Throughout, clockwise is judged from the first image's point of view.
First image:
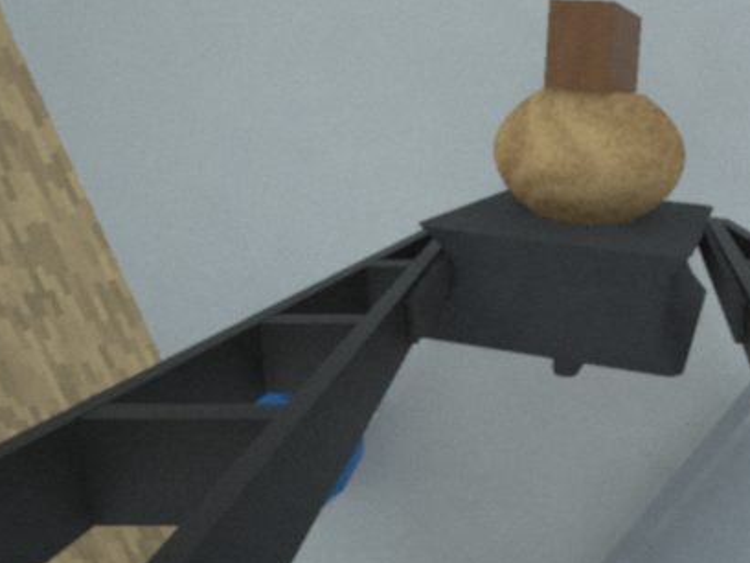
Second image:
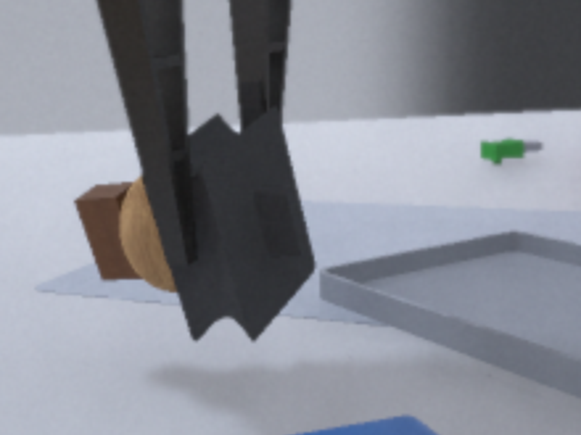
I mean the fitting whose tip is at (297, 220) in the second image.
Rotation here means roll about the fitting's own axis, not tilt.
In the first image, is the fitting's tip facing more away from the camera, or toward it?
Away

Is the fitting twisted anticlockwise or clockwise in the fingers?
Clockwise

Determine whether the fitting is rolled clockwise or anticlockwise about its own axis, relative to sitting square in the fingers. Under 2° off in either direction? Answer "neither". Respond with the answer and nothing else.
Clockwise

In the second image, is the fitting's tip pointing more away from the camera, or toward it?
Toward
